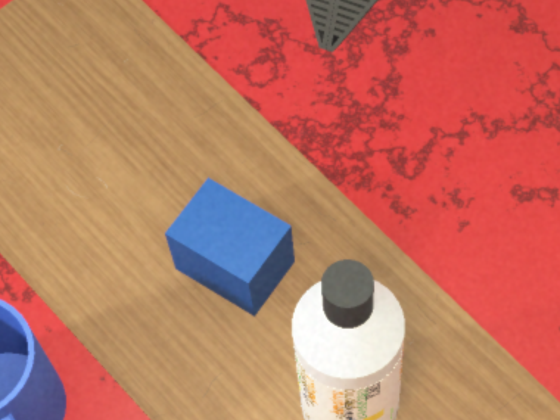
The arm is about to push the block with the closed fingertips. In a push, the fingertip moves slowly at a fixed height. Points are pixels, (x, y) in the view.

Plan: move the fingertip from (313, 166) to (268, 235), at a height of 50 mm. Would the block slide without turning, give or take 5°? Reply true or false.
false

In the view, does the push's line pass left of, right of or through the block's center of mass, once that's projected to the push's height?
Right of it

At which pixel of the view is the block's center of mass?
(231, 247)

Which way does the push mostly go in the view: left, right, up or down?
down
